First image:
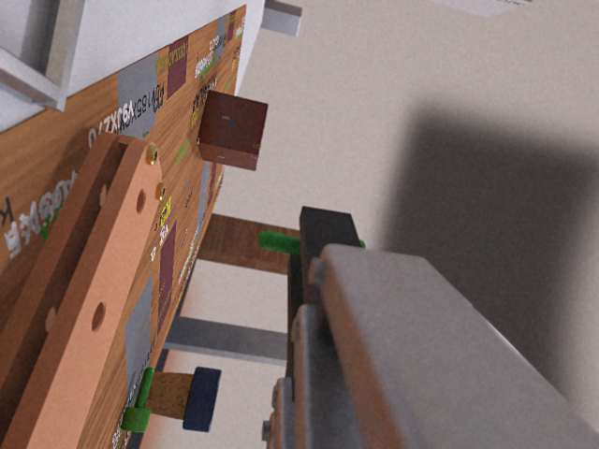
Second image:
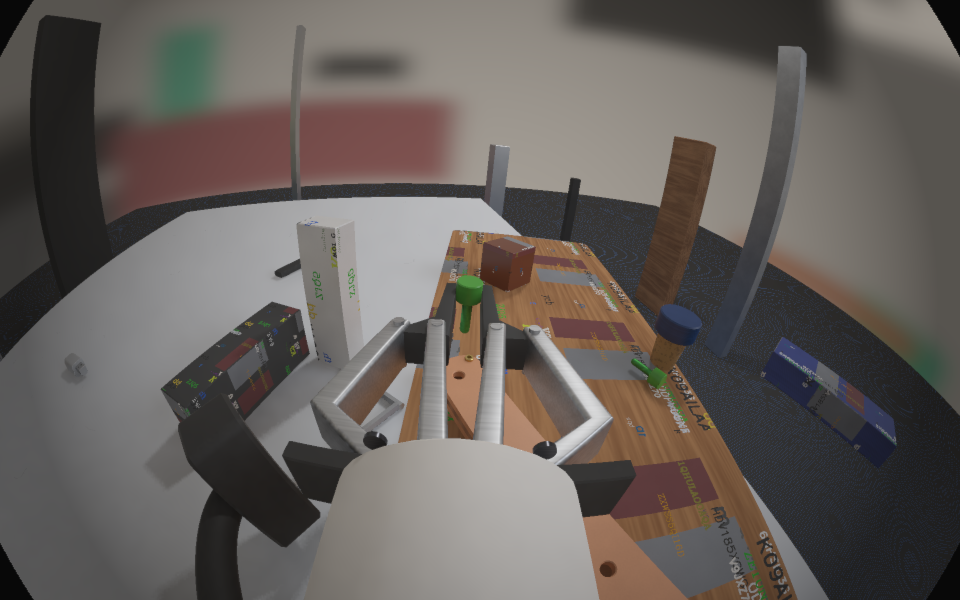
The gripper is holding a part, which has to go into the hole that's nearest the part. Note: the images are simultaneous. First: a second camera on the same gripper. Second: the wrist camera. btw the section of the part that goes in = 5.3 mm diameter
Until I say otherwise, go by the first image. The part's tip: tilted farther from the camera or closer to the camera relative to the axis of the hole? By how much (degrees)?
farther, 1.0 degrees
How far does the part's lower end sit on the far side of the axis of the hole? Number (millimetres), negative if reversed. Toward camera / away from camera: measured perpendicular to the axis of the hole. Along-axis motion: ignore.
-4
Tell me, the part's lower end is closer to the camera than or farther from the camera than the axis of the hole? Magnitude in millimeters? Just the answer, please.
closer, 4 mm
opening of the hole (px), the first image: x=141, y=200
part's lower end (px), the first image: x=258, y=237
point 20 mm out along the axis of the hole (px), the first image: x=210, y=214
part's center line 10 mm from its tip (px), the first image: x=291, y=245
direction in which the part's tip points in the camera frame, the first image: [-0.97, -0.23, -0.11]
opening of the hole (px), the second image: x=458, y=374
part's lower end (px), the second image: x=464, y=332
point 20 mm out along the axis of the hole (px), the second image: x=460, y=348
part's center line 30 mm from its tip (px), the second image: x=470, y=282
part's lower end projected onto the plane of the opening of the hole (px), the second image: x=460, y=380
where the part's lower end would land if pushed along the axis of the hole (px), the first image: x=134, y=213
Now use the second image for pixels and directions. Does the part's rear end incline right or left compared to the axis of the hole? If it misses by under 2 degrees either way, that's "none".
none
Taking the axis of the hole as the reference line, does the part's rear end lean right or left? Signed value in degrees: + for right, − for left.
1.4
